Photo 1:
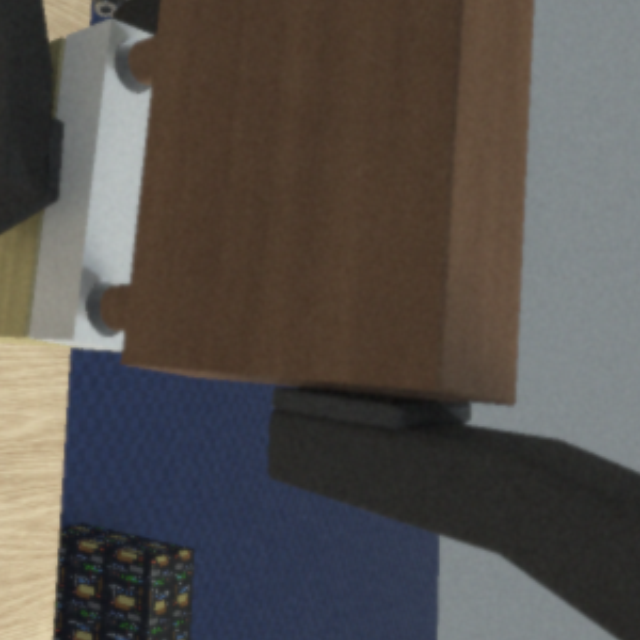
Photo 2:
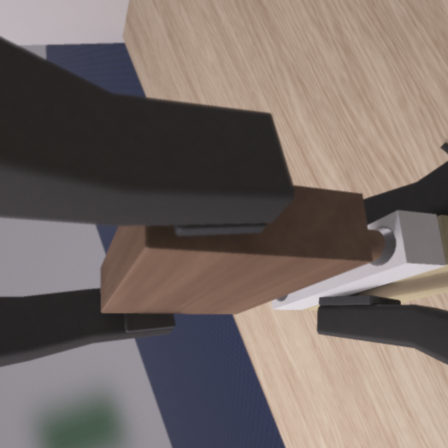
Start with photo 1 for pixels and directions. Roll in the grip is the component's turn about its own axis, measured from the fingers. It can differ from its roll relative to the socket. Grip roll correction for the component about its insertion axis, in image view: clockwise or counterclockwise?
counterclockwise
